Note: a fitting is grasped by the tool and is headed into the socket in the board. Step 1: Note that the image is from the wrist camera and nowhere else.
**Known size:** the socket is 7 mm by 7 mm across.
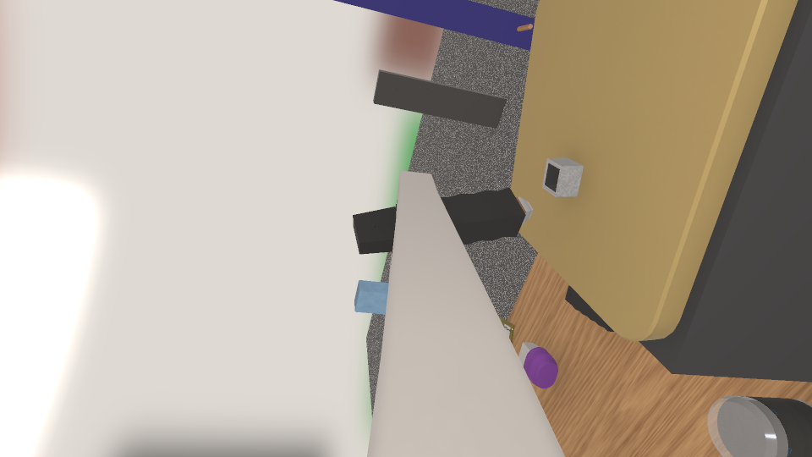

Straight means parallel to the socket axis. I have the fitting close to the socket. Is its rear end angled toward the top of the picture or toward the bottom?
Bottom
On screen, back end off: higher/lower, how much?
Lower, 6°
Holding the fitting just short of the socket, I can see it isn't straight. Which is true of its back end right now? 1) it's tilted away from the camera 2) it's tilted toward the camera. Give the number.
2
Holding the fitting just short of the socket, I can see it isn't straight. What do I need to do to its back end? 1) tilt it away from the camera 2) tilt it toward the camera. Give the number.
1
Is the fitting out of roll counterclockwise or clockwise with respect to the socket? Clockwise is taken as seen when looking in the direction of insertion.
Clockwise
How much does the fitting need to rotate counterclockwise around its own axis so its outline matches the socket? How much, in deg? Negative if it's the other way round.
+25
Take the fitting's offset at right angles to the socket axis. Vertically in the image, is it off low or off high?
Low
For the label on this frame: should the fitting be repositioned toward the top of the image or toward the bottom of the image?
Top
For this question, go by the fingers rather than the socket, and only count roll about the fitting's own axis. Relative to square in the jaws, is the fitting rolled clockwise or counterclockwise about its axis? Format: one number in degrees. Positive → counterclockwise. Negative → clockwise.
-23
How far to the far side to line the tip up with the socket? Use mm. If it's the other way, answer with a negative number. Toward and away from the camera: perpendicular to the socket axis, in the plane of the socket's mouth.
-4
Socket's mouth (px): (551, 177)
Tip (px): (529, 209)
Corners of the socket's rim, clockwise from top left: (548, 163), (559, 169), (555, 191), (544, 184)
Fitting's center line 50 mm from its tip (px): (372, 232)
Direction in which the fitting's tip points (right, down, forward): [0.97, -0.14, 0.21]
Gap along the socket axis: 6 mm
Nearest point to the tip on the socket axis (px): (534, 177)
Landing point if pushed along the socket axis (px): (546, 209)
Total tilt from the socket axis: 7 degrees
